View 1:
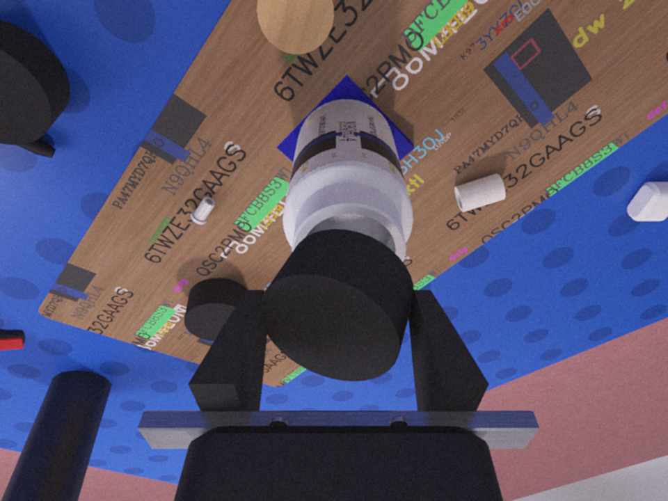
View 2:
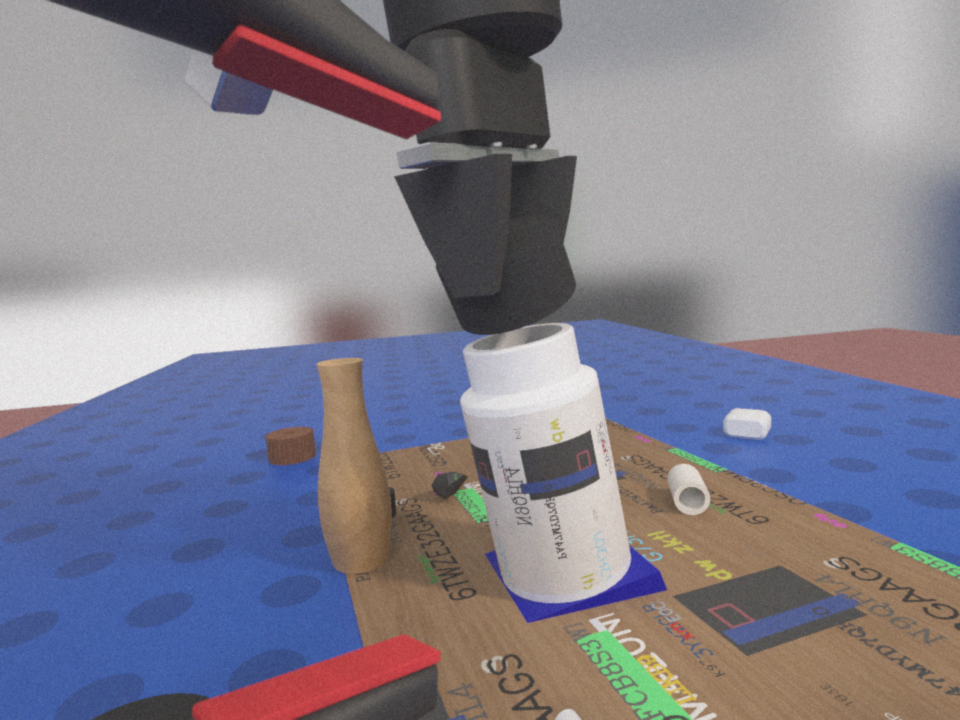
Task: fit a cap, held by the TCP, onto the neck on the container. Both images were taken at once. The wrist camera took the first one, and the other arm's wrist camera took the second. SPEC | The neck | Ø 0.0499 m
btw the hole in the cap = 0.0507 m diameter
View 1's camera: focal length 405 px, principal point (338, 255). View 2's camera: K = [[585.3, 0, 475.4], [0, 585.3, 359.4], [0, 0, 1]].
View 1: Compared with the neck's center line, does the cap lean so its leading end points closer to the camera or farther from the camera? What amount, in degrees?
farther, 1.1°

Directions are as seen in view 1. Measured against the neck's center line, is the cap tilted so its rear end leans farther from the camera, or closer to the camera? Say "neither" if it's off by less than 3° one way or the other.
neither
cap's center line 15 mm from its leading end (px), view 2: (505, 271)
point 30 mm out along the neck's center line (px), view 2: (503, 270)
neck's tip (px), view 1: (348, 253)
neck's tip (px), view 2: (517, 337)

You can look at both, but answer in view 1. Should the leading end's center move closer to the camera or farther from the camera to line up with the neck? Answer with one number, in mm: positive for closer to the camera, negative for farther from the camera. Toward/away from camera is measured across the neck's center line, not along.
4
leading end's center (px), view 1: (349, 283)
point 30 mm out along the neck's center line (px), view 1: (350, 302)

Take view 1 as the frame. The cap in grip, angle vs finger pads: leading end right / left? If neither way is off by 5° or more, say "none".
right
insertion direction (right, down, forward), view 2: [0.22, 0.96, 0.20]
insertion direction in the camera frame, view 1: [0.00, -0.62, 0.79]
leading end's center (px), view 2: (517, 301)
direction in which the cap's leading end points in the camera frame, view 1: [0.31, -0.58, 0.75]
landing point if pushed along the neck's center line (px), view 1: (348, 259)
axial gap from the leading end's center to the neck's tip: 15 mm
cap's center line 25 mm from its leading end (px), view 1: (329, 326)
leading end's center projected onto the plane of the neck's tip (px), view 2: (524, 336)

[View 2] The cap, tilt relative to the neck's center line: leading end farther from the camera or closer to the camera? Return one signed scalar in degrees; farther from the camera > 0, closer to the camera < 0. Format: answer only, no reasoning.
16.4

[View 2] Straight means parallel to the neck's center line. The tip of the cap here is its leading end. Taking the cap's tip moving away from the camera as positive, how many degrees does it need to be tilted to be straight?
-16.4°
